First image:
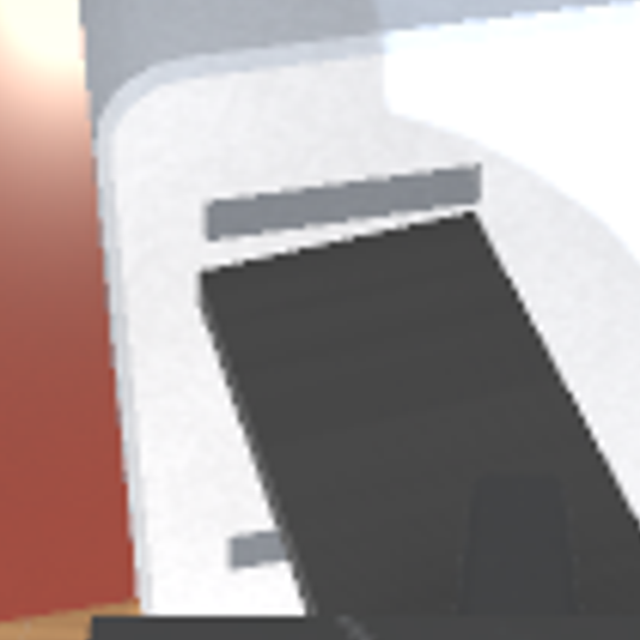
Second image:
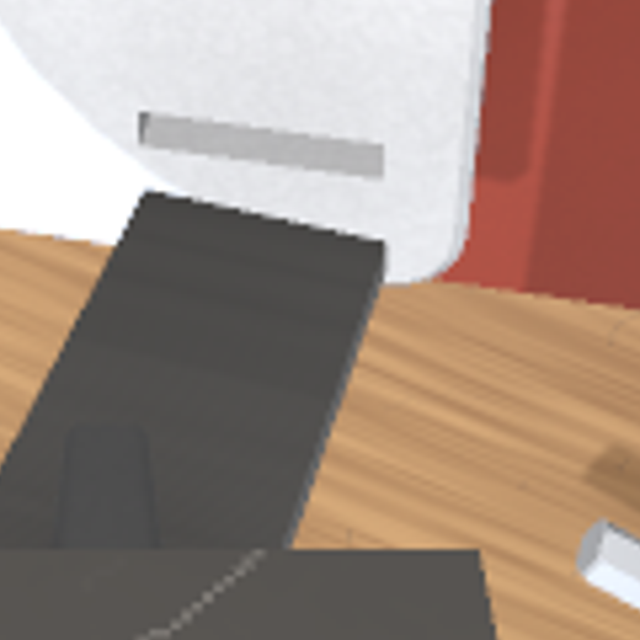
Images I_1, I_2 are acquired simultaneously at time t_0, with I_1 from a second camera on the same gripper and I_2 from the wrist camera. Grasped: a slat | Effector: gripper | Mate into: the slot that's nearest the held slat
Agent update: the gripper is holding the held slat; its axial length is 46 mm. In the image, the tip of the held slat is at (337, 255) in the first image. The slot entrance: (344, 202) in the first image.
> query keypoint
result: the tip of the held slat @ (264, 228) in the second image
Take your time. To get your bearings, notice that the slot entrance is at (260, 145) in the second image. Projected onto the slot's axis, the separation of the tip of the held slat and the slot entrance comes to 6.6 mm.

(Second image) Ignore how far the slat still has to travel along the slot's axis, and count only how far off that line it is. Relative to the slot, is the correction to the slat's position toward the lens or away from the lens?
Toward the lens
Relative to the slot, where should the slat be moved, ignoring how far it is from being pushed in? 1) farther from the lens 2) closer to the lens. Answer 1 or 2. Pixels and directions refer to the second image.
2
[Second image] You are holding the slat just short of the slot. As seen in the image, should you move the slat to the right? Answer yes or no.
No
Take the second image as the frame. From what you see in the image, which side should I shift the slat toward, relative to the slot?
The left
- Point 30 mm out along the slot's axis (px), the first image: (439, 575)
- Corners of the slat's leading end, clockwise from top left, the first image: (196, 269), (473, 208), (473, 243), (198, 304)
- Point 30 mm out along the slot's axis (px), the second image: (175, 477)
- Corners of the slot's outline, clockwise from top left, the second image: (139, 111), (385, 144), (382, 180), (139, 146)
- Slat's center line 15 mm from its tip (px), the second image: (196, 385)
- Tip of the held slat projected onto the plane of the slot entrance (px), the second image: (279, 165)
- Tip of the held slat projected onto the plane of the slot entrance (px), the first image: (320, 186)
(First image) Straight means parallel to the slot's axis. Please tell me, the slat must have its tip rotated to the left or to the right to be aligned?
To the right.
